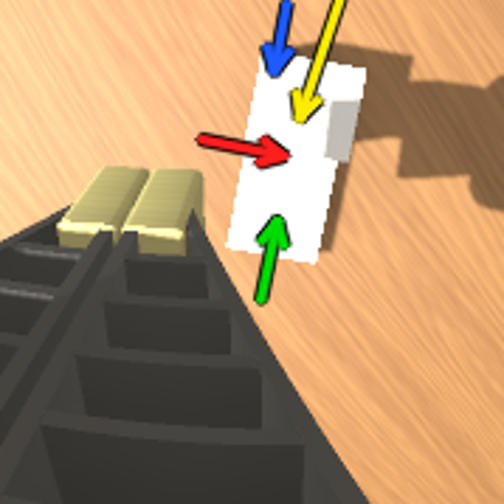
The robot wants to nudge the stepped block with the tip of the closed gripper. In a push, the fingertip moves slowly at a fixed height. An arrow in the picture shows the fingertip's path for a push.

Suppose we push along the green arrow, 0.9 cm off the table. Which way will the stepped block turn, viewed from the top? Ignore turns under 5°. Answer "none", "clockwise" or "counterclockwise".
none
